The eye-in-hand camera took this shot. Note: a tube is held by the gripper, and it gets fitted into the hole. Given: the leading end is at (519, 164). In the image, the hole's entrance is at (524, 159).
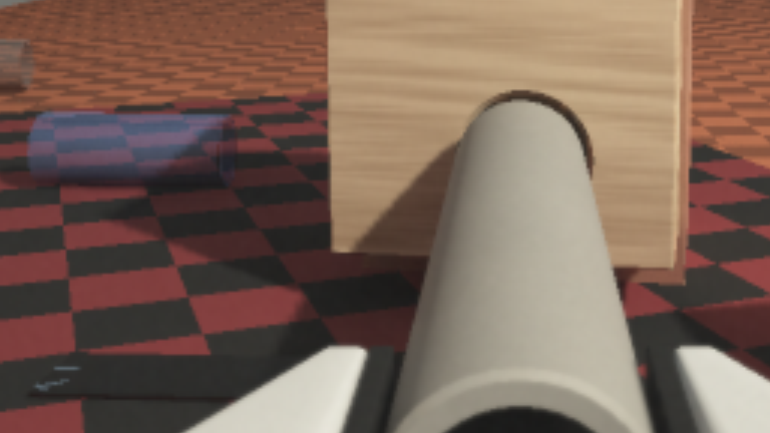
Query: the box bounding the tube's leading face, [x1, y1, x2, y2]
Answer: [456, 101, 583, 226]
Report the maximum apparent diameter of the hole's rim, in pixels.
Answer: 128 px
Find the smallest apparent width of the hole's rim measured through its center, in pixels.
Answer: 122 px
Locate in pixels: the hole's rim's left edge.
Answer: (461, 156)
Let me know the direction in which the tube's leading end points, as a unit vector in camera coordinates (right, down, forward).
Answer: [0.00, -0.13, 0.99]
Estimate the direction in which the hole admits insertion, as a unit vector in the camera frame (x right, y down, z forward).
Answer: [0.16, -0.13, 0.98]
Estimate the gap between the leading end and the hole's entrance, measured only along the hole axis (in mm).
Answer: 5 mm
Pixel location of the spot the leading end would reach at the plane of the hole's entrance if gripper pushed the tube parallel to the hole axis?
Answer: (524, 158)
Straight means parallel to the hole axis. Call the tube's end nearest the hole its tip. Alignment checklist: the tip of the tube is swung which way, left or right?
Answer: left
